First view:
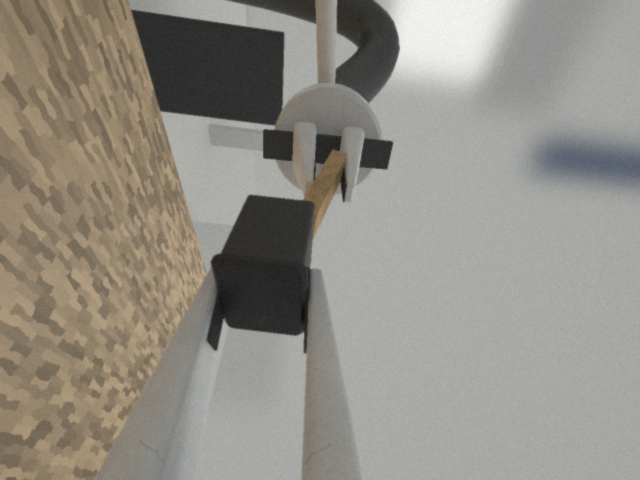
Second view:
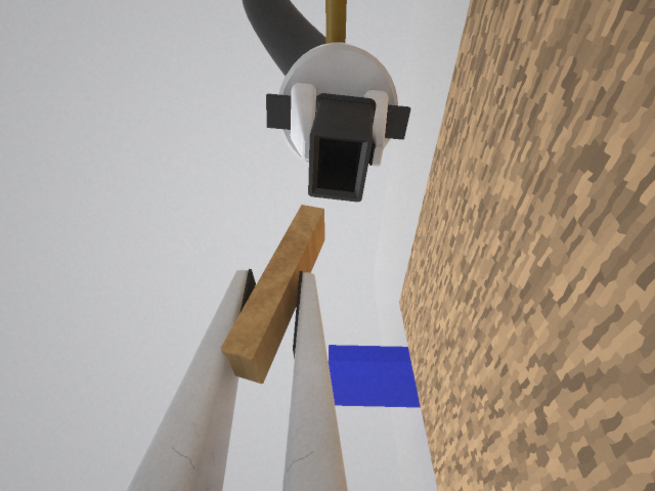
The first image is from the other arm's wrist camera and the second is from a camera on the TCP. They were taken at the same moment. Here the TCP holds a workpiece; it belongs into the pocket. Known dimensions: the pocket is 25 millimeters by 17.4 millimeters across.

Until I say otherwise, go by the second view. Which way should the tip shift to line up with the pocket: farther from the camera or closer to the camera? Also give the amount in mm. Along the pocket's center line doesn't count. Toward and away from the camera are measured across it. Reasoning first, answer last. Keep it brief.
The second view: tip at [314, 222], pocket at [337, 169]
The first view: tip at [305, 225], pocket at [281, 231]
Let g be the gap along the axis, d the offset away from the second view's camera, and s the offset to the right in the second view
s ≈ -6.3 mm
In the second view it looks 22.3 mm out along the axis: 0.55 g + 0.83 d + 0.03 s = 22.3
In the first view it looks 5.9 mm out along the axis: 0.67 g - 0.71 d - 0.21 s = 5.9
Solving: g = 20.9 mm, d = 13.3 mm
Answer: closer, 13.3 mm
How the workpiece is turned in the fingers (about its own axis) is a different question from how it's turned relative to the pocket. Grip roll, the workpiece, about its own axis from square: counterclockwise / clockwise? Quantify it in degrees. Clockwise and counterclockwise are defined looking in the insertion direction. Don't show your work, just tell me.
counterclockwise, 3°
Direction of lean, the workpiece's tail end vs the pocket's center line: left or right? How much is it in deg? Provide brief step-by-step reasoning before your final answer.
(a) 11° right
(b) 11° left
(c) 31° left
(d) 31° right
Tip at [314, 222]
50 mm back along its center line: [263, 325]
If it were straight, that would be at [293, 331]
The difference has a component of 30.9 px left
At about 3.25 px/mm, that's 30.9 / 3.25 = 9.5 mm
Its tail end leans asin(9.5 / 50) = 11° that way, so its tip points right
Answer: b
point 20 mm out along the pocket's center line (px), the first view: [289, 202]
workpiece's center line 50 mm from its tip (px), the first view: [332, 174]
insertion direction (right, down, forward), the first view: [-0.09, 0.67, -0.74]
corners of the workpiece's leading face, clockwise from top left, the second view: [302, 204], [323, 208], [324, 238], [305, 234]
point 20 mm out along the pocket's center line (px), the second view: [333, 198]
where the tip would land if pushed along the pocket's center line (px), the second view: [319, 191]
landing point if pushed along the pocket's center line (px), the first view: [298, 256]
